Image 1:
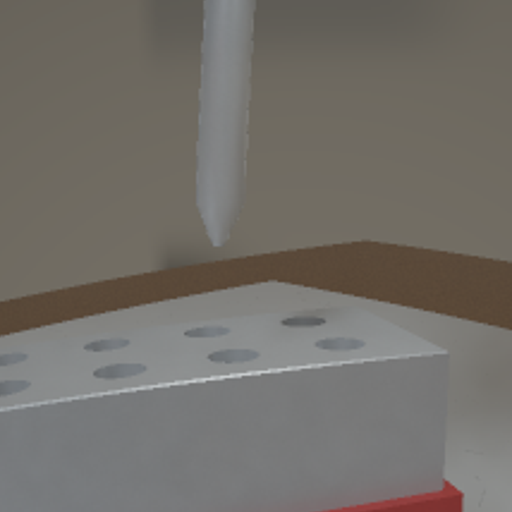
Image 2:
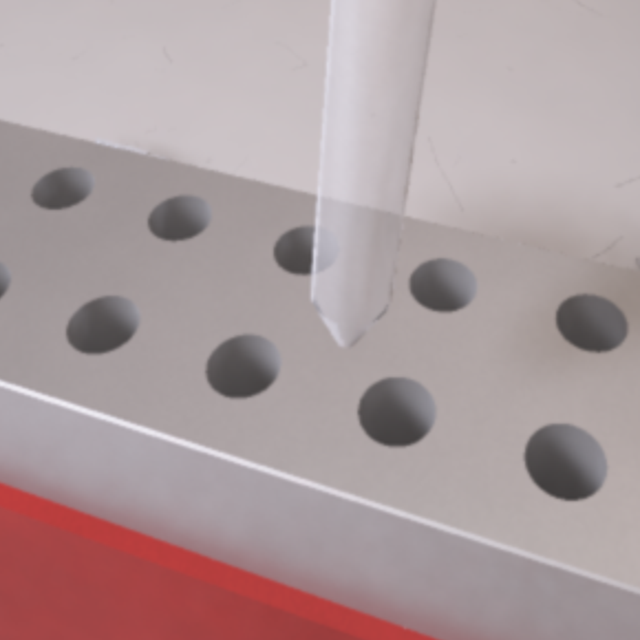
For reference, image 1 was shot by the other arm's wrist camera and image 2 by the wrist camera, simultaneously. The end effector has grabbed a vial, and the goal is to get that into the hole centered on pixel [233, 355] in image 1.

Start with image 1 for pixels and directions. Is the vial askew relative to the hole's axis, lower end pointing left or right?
left

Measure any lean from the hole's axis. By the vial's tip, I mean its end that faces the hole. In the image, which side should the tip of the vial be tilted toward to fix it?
Right

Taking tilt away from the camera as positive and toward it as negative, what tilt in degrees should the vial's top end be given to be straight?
-4°

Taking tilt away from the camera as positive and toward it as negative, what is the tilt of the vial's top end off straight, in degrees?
+4°

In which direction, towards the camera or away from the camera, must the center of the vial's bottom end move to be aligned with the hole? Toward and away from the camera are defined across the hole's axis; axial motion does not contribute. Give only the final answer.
away
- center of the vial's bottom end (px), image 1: (218,245)
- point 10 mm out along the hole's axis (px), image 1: (230,309)
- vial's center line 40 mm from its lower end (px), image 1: (227,42)
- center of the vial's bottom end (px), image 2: (346,339)
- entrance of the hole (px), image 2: (397,410)
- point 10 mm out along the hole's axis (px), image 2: (397,368)
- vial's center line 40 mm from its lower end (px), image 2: (375,72)
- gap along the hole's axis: 25 mm
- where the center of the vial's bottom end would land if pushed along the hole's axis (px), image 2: (352,453)
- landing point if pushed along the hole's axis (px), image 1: (224,367)
